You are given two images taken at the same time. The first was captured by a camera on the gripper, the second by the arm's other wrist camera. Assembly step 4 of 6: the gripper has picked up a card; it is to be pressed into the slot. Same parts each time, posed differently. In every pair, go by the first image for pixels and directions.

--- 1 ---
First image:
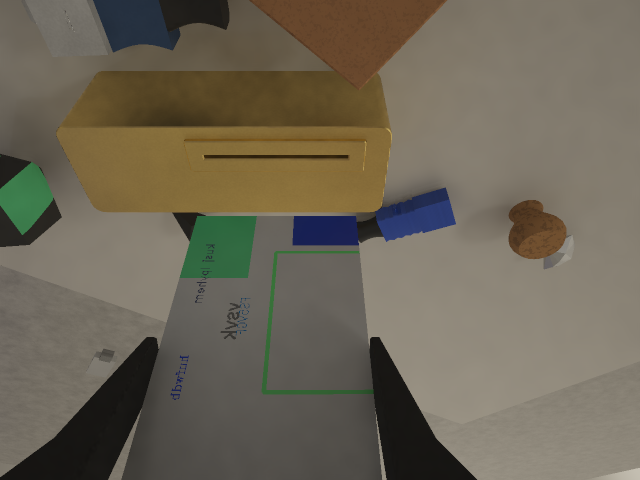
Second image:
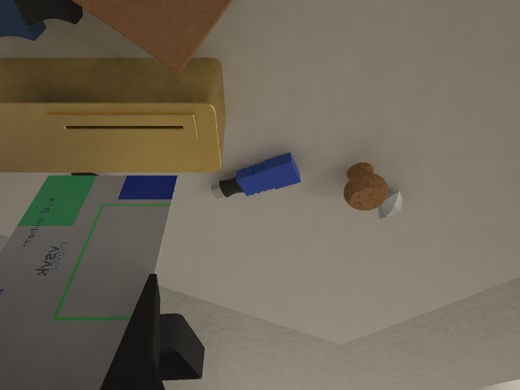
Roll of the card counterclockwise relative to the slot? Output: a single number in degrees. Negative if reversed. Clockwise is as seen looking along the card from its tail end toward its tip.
0
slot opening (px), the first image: (276, 157)

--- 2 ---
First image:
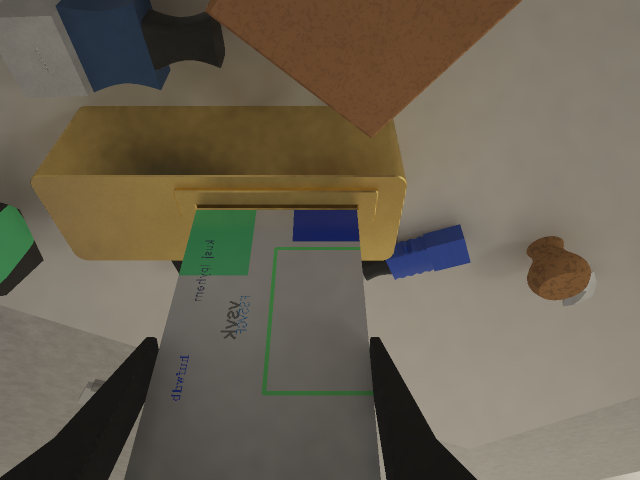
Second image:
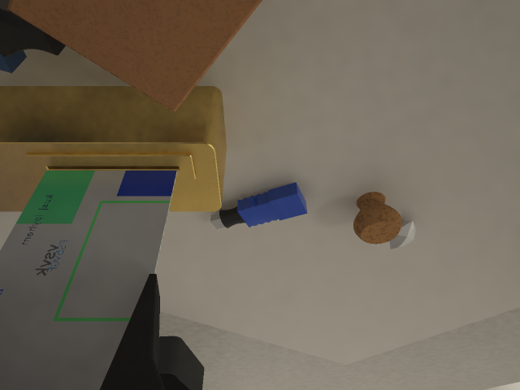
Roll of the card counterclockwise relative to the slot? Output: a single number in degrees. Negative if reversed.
0
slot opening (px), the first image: (277, 207)

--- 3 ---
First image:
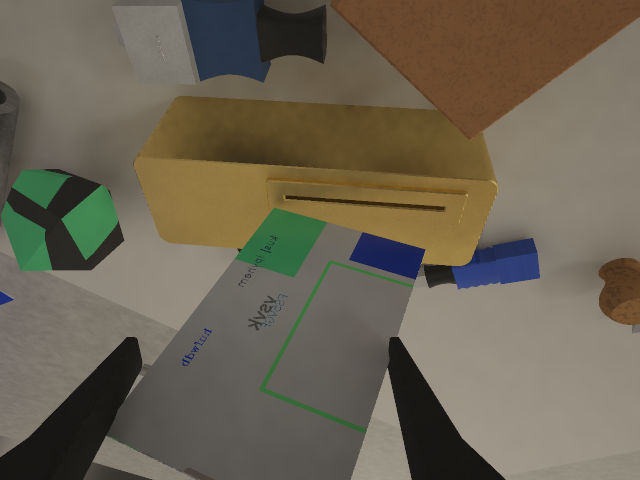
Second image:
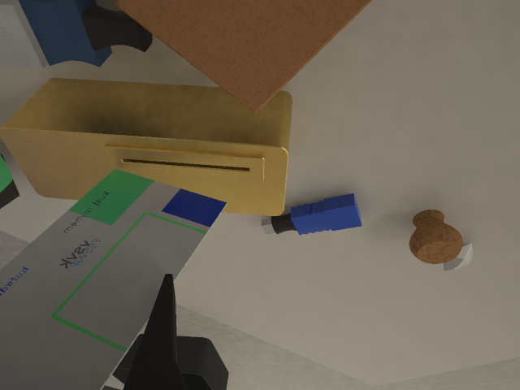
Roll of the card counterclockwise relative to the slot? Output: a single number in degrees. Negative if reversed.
0
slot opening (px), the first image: (363, 203)

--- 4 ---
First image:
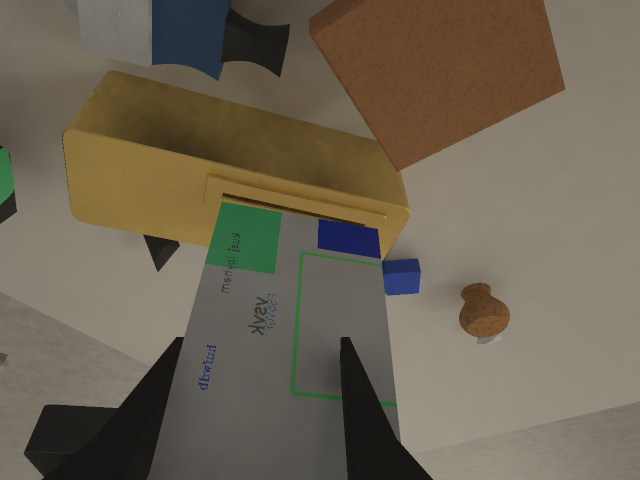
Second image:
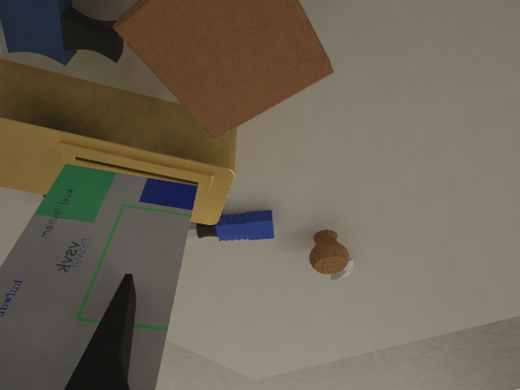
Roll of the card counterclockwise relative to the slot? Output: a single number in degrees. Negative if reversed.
5
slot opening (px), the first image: (296, 211)

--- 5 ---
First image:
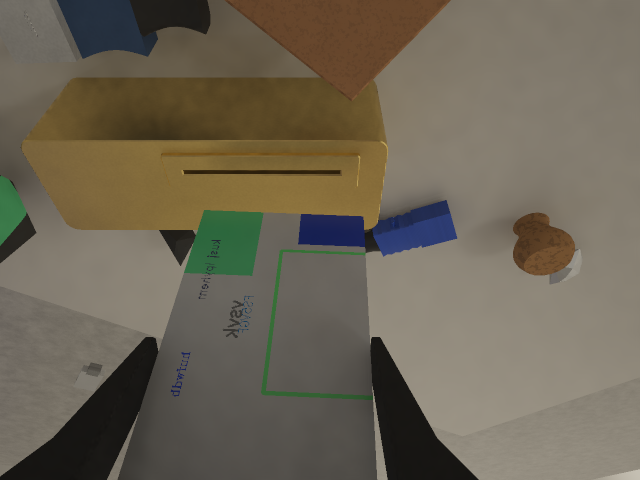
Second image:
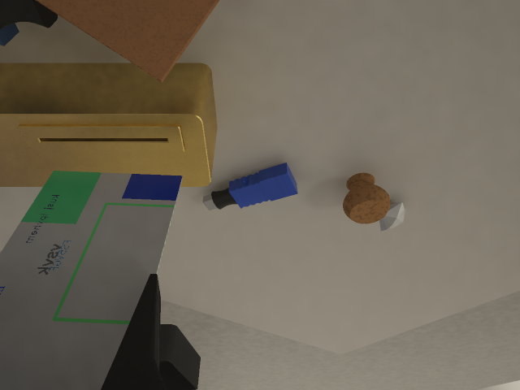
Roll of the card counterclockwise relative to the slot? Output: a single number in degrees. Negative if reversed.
-1
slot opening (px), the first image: (262, 172)
